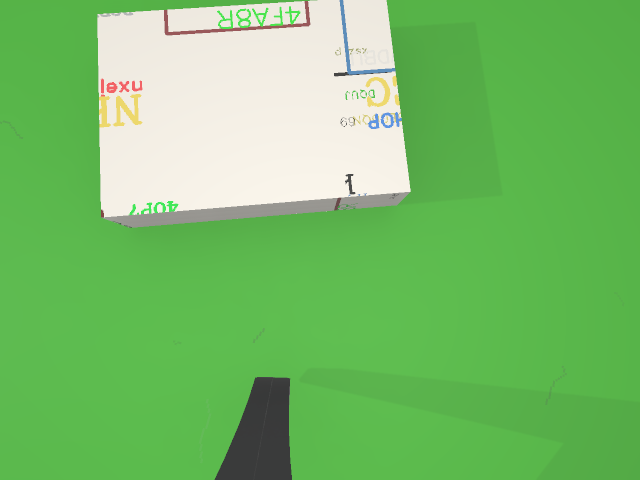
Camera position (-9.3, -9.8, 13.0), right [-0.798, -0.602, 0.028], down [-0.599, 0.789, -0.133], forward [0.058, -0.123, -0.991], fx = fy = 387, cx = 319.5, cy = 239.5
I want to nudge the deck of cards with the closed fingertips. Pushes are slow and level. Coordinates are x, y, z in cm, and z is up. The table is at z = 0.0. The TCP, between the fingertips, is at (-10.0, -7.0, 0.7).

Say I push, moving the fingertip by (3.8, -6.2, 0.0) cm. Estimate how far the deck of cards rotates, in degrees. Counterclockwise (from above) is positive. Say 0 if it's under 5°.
12

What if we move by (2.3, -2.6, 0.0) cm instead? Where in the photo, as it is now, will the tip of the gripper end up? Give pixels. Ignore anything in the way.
(266, 266)
